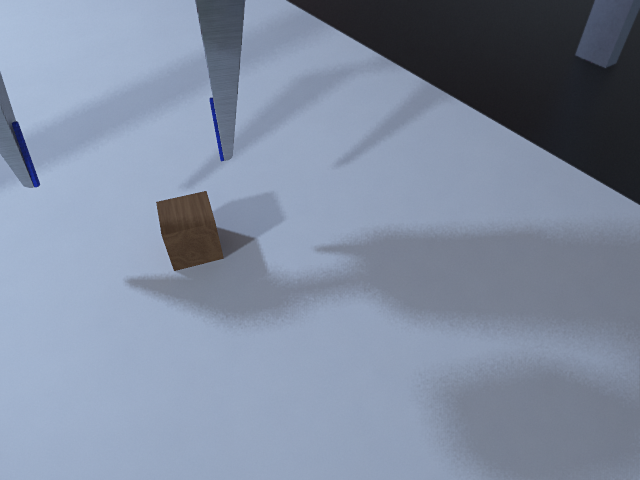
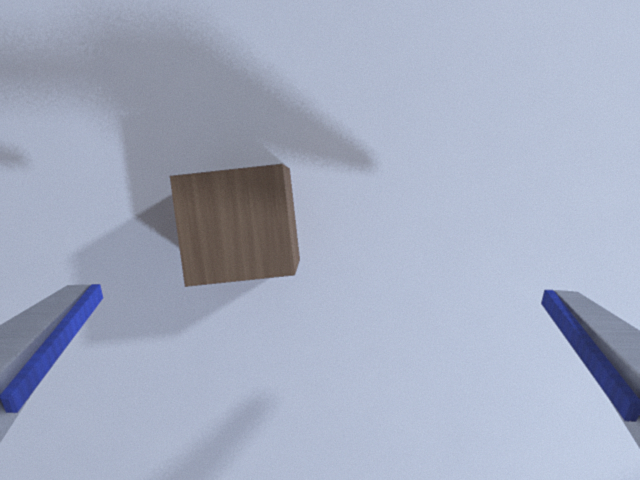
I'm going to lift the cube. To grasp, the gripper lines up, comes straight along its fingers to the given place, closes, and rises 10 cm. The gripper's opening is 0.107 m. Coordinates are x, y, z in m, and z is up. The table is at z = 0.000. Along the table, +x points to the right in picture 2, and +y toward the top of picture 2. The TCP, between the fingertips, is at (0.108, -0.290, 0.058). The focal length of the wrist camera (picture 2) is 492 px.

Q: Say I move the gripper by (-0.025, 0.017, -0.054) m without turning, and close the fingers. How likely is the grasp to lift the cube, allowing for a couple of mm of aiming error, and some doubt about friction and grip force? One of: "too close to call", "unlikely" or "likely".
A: likely

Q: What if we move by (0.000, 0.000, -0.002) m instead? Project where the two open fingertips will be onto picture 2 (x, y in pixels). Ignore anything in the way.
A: (106, 288) and (537, 294)

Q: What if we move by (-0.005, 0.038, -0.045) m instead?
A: (141, 147) and (469, 151)
